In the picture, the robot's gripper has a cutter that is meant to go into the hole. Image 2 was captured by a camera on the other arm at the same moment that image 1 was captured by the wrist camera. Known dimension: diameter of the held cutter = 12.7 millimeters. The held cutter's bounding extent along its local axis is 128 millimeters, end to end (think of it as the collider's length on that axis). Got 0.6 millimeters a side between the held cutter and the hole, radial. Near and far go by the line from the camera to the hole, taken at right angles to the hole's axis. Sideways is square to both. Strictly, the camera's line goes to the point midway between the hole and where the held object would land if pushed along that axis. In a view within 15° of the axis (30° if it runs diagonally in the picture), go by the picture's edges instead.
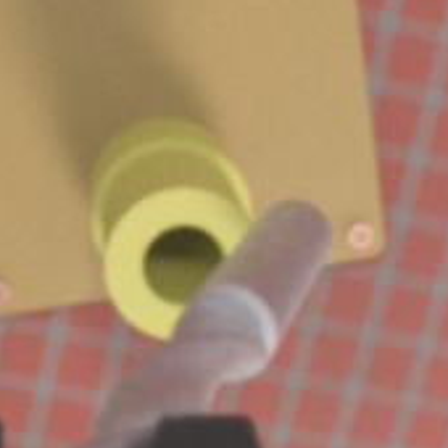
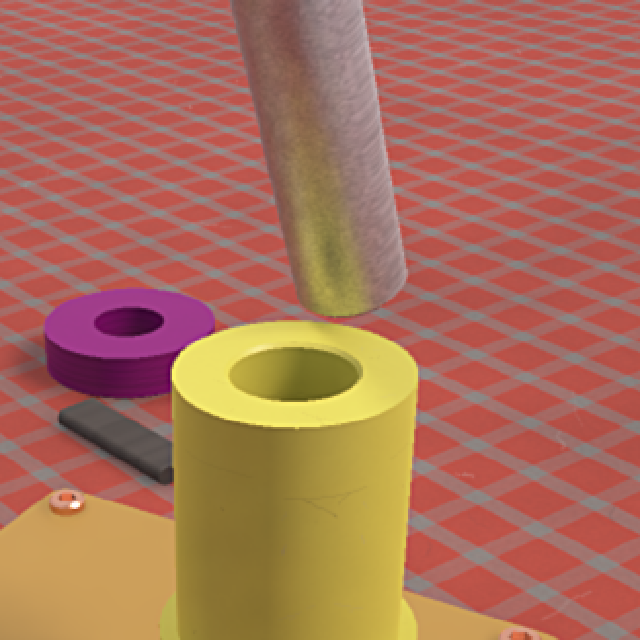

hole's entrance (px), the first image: x=184, y=265
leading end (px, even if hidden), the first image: x=295, y=235
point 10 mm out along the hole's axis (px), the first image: x=188, y=283
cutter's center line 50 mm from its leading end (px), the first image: x=236, y=319
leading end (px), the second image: x=352, y=290
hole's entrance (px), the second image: x=293, y=370
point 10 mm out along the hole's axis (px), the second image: x=295, y=283
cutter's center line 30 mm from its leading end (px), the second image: x=306, y=55
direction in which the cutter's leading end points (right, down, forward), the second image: [0.29, 0.68, 0.68]
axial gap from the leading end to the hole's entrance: 2 mm
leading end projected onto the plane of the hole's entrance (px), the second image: x=351, y=304
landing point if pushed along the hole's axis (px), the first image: x=293, y=233
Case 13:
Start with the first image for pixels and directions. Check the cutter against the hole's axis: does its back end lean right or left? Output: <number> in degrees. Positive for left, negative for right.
+15
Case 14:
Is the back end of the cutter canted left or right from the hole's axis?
left
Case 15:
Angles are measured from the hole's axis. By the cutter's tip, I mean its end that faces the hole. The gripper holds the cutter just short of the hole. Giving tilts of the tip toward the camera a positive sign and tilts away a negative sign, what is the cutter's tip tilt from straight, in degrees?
-9°
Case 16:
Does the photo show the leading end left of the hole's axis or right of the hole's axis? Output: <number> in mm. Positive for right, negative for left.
+19
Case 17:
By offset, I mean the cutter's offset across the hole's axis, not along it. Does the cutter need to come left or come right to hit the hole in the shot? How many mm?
Left, 19 mm
